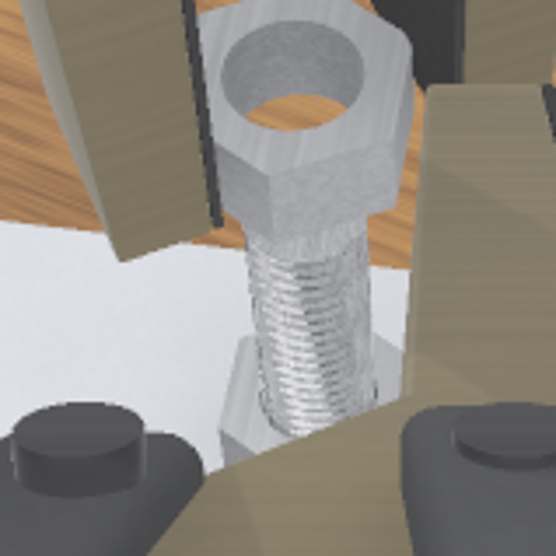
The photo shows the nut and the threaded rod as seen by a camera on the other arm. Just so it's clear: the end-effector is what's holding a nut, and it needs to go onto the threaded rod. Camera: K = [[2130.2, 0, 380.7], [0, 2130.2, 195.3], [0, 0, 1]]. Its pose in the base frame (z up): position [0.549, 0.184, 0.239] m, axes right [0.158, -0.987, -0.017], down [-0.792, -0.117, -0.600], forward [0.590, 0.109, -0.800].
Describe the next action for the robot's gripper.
It's lined up and straight, so guide it straight on.

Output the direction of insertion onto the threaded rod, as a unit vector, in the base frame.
[0.00, 0.00, -1.00]

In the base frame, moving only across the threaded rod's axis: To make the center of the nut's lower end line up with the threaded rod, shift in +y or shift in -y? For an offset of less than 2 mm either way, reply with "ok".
ok

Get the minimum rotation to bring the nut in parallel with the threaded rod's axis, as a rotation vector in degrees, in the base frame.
[0, 0, 0]
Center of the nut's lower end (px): (299, 147)
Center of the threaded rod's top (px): (304, 209)
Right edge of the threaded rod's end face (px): (365, 204)
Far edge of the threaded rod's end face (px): (300, 160)
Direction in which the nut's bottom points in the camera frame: [0.02, 0.60, 0.80]
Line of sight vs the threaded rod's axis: 37 degrees
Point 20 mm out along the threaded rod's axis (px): (290, 39)
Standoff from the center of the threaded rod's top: 7.7 mm
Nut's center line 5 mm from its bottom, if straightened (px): (295, 105)
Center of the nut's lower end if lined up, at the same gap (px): (299, 148)
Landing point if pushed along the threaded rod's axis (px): (303, 209)
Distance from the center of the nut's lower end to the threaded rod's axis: 0.0 mm
